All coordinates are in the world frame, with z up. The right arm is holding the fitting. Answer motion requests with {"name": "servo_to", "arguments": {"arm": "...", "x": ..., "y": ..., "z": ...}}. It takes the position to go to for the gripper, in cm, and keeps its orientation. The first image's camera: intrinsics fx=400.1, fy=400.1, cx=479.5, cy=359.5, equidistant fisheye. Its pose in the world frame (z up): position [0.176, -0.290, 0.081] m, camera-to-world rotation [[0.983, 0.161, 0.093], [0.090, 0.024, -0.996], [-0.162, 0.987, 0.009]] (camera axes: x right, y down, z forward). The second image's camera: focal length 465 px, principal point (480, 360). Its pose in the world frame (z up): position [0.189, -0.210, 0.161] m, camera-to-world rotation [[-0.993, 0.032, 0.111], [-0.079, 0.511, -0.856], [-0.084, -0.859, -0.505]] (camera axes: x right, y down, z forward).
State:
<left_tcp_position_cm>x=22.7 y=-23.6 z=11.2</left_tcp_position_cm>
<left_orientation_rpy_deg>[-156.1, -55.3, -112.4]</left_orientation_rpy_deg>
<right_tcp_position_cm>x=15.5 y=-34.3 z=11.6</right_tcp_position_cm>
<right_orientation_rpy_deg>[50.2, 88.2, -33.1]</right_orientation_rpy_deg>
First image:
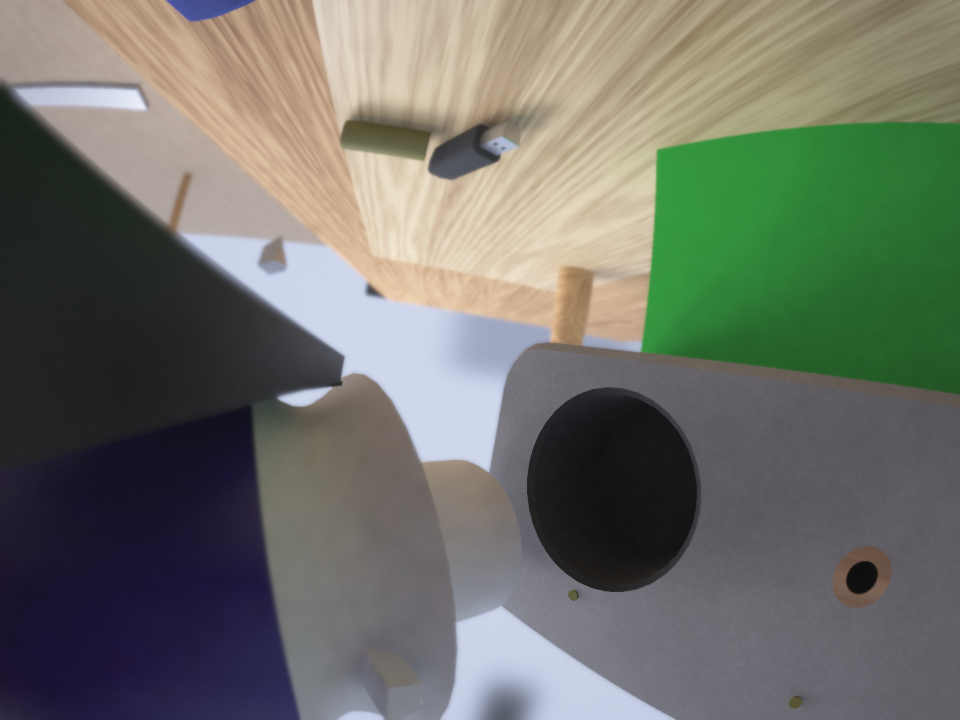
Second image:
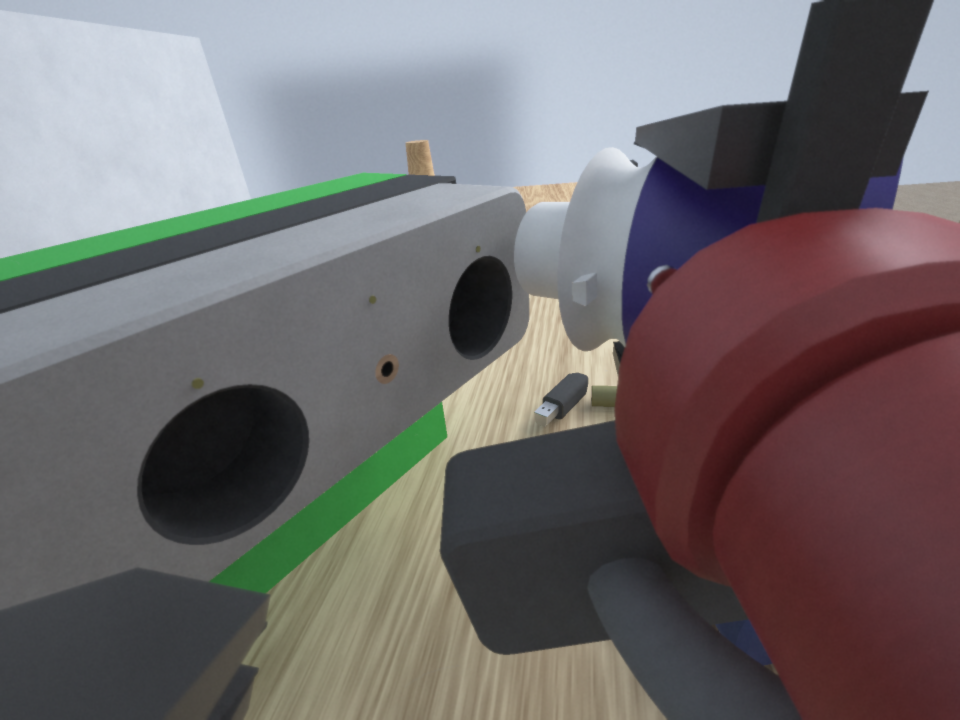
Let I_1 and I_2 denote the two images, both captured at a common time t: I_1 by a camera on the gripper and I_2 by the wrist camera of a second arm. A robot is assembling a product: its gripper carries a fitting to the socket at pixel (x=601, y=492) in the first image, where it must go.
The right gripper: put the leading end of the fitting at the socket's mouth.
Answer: {"name": "servo_to", "arguments": {"arm": "right", "x": 17.3, "y": -33.2, "z": 10.1}}
